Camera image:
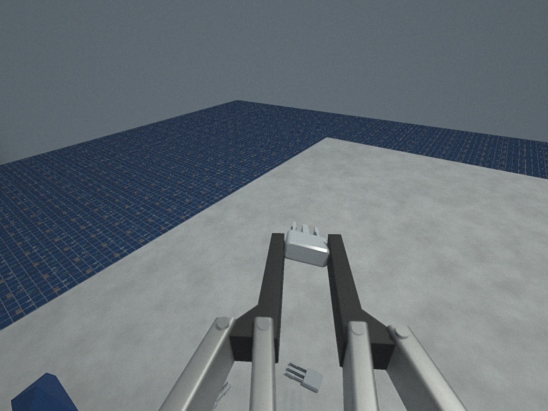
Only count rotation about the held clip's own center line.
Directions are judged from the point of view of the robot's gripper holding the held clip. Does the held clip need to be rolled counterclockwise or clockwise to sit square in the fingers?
counterclockwise

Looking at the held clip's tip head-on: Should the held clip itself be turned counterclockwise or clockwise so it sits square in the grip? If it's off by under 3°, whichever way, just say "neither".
clockwise
